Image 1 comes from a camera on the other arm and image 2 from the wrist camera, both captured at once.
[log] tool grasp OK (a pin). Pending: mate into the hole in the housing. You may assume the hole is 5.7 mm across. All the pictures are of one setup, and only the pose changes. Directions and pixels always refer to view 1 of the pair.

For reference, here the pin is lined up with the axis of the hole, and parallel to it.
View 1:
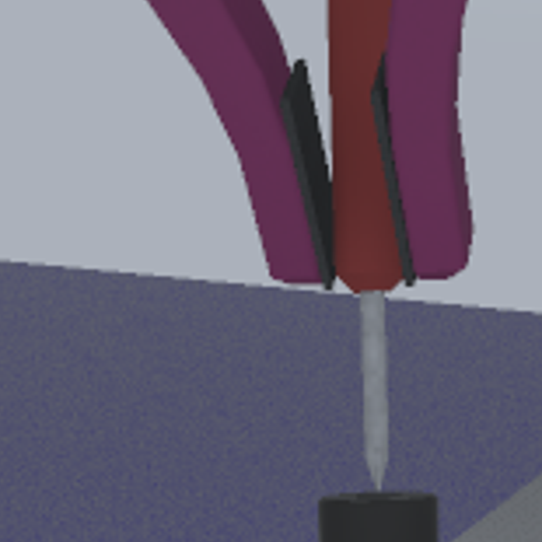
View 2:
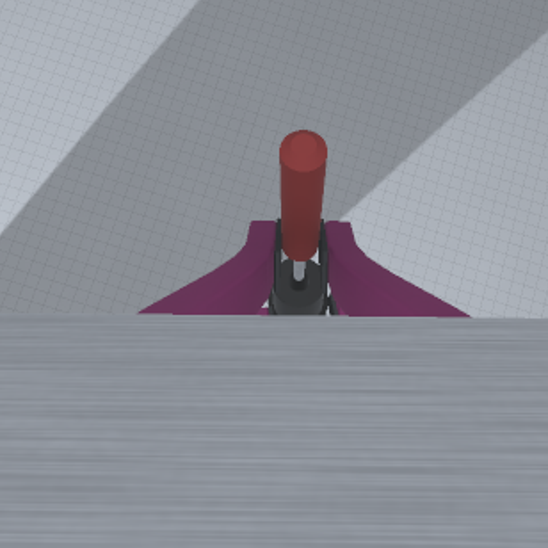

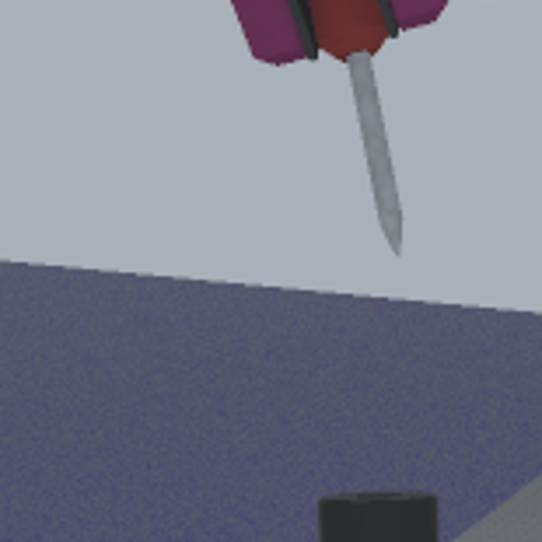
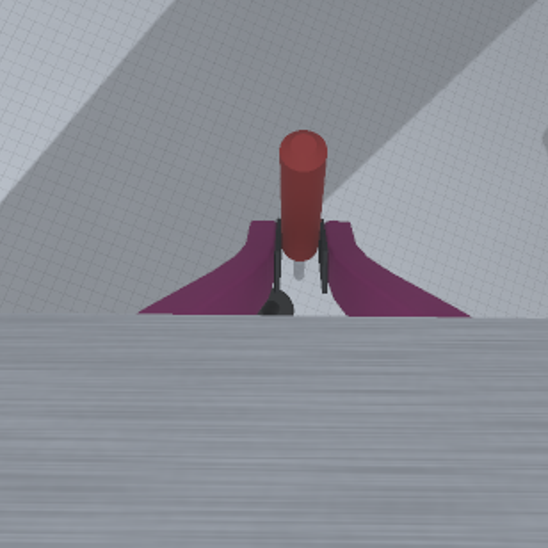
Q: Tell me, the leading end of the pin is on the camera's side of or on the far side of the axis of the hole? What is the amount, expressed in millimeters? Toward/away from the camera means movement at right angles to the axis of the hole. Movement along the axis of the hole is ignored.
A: 0.5 mm to the camera's side
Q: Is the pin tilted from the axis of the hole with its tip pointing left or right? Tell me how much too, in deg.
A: 10° right
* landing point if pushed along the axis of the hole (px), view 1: (404, 495)
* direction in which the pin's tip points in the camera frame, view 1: [0.20, 0.98, 0.06]

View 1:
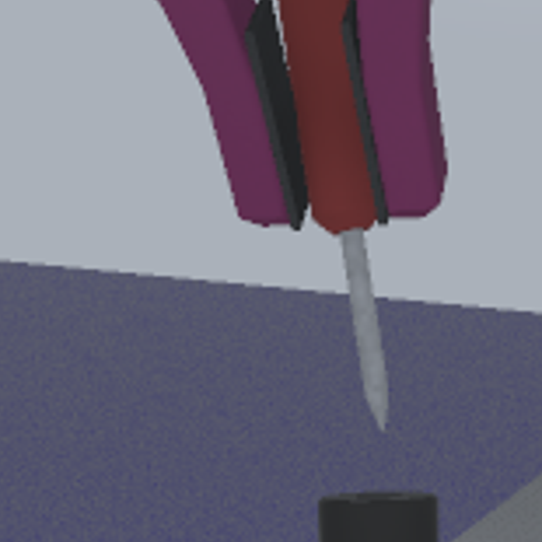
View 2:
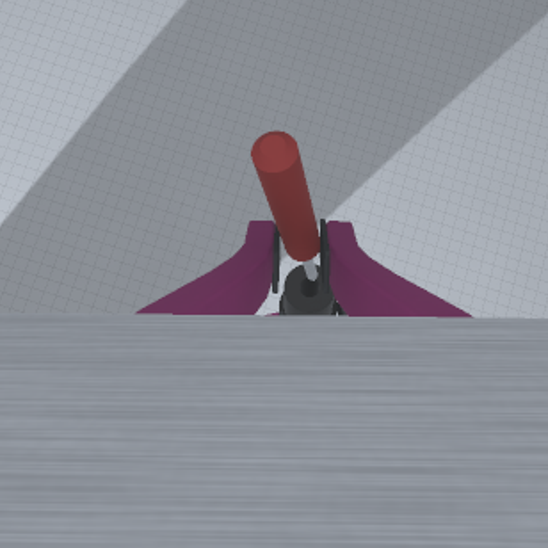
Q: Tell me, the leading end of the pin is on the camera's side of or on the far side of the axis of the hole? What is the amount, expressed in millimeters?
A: 0.8 mm to the camera's side
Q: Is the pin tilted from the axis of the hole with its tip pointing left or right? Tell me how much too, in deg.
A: 7° right
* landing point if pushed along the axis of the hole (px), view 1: (384, 496)
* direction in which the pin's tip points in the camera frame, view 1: [0.16, 0.98, 0.08]

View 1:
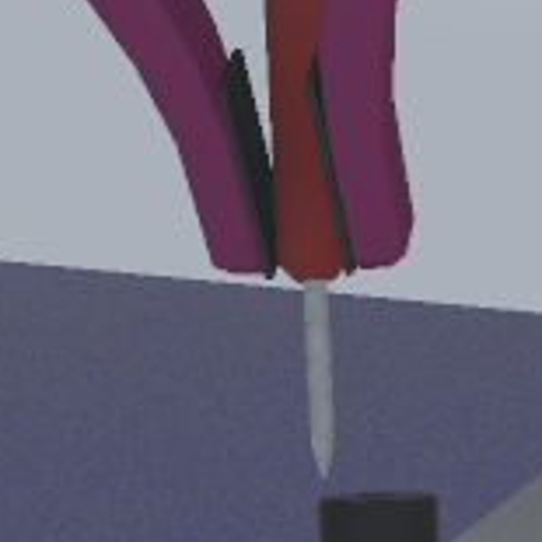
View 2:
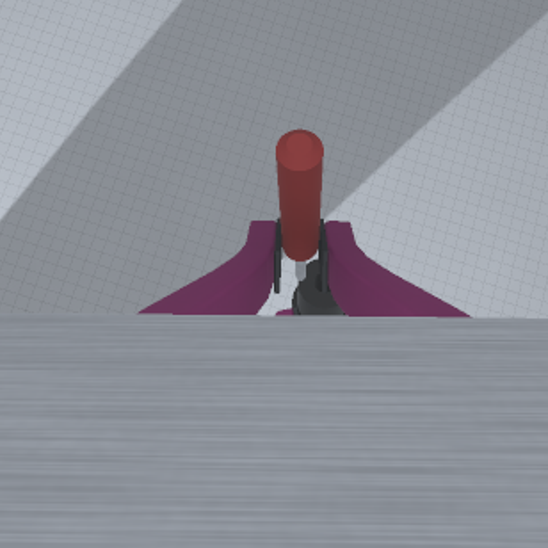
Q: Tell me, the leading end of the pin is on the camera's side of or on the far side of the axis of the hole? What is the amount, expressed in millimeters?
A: 1.2 mm to the far side
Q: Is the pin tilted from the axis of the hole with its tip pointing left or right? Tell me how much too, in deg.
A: 1° right
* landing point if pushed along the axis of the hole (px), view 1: (325, 496)
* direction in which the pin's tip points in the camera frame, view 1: [0.05, 0.99, 0.11]

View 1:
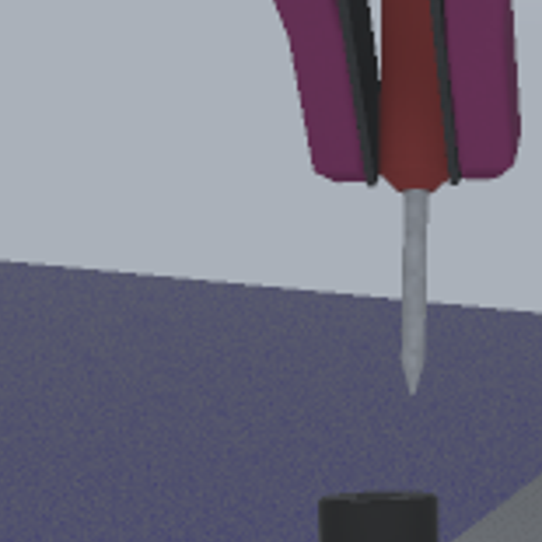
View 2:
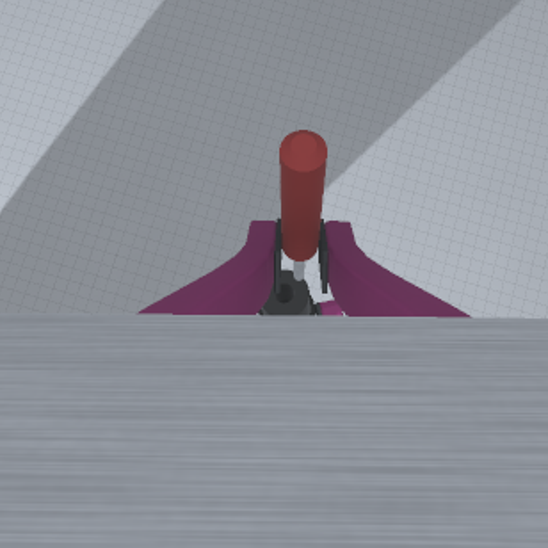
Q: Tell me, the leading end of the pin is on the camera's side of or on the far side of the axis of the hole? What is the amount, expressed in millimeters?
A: 1.0 mm to the camera's side
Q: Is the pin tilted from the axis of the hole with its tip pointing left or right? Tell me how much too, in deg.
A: 2° left
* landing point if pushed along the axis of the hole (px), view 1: (414, 495)
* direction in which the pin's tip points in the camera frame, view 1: [-0.01, 0.99, 0.10]

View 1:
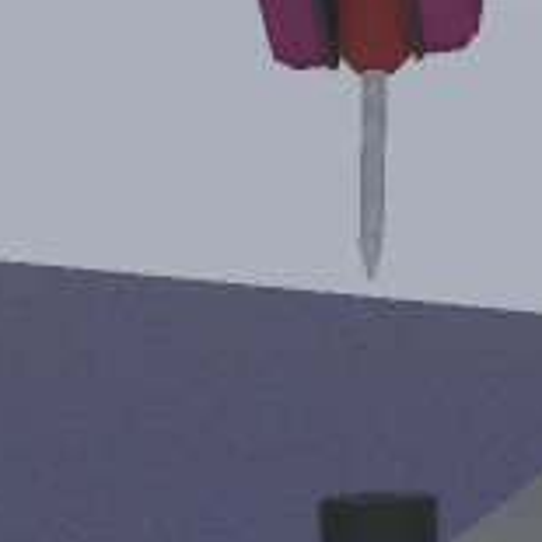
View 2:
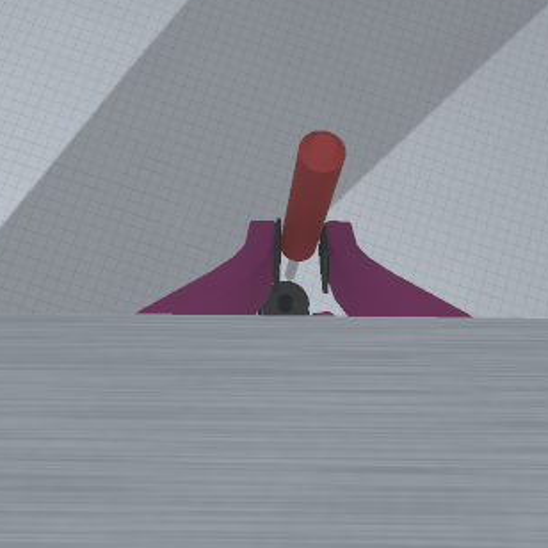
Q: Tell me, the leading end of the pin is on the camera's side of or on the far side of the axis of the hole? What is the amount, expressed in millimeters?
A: 1.5 mm to the camera's side
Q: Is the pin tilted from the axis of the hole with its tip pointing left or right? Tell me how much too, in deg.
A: 3° left
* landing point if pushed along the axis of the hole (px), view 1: (376, 497)
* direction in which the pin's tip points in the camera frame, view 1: [-0.02, 0.99, 0.13]
